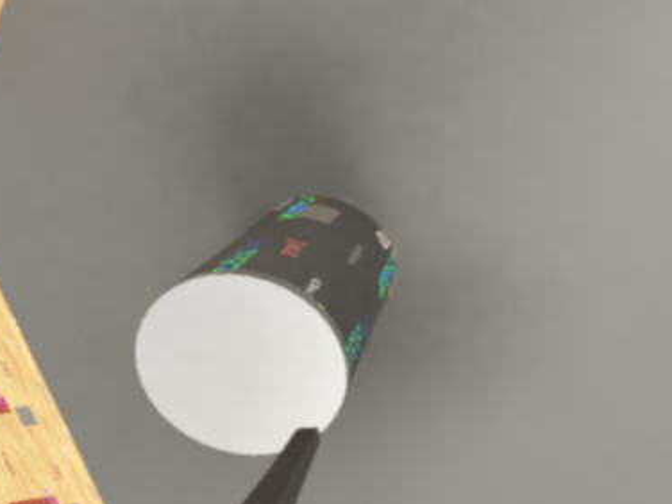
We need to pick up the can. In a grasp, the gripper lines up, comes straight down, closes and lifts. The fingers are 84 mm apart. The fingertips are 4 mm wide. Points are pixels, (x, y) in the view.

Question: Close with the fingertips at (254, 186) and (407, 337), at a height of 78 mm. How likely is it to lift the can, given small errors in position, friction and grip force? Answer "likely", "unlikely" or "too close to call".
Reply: unlikely
